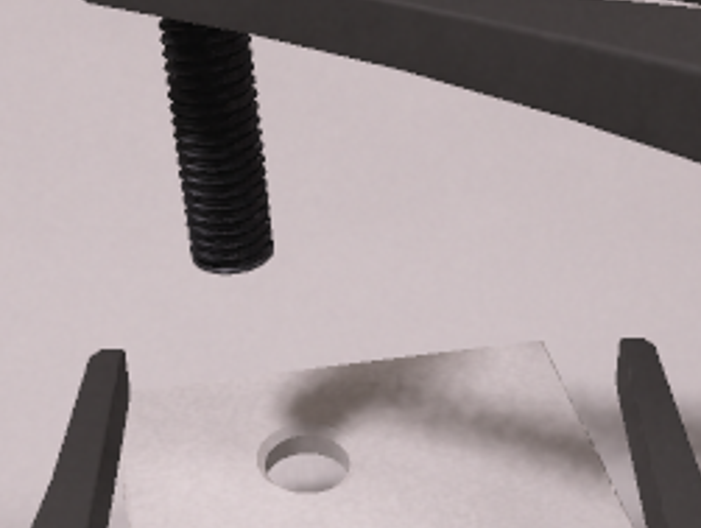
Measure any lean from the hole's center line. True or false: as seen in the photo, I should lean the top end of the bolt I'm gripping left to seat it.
False
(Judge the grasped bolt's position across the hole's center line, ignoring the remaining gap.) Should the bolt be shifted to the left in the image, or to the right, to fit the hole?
It should be shifted to the right.
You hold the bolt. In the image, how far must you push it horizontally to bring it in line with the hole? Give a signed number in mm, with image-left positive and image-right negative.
-6.9 mm
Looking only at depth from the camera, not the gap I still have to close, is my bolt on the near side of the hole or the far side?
It's on the far side.
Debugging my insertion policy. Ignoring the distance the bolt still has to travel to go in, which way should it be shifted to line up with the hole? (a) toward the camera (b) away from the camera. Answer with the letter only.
a
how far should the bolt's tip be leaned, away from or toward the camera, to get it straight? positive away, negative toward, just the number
+8°
